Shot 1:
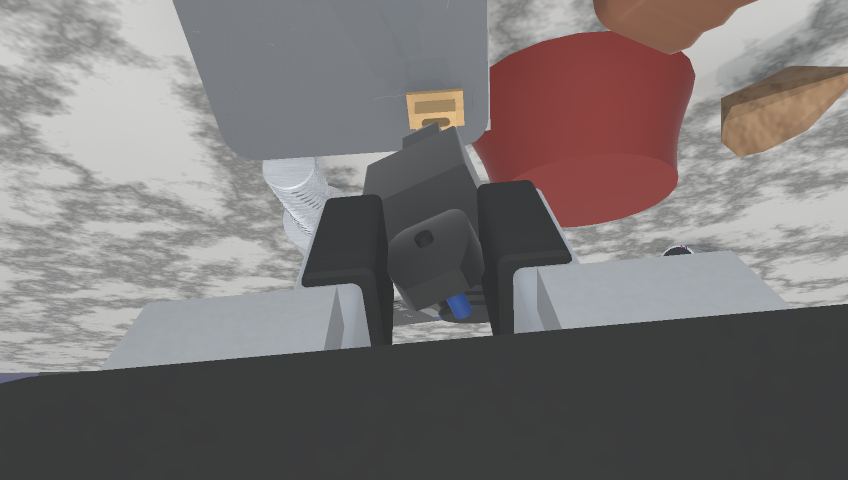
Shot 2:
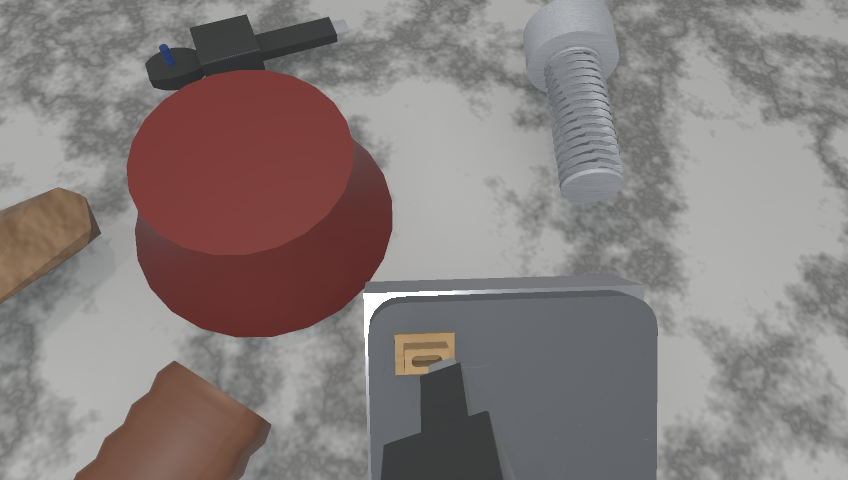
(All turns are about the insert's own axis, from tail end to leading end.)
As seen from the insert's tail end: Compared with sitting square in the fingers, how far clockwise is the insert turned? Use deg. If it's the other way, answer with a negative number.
-20
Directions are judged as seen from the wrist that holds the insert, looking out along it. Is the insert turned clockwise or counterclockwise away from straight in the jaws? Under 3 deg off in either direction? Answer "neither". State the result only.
counterclockwise
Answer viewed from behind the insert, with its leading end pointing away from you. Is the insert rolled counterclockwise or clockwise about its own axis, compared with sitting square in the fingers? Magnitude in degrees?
counterclockwise, 20 deg
